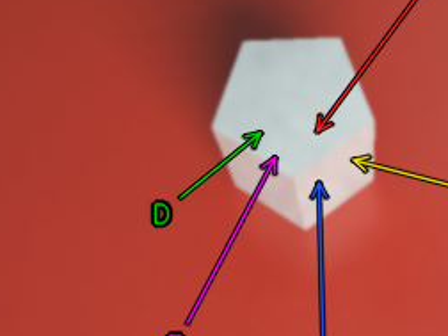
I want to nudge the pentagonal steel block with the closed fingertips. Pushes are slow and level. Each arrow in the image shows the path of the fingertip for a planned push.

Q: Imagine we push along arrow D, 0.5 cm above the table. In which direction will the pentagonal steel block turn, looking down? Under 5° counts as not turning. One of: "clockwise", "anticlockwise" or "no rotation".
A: clockwise
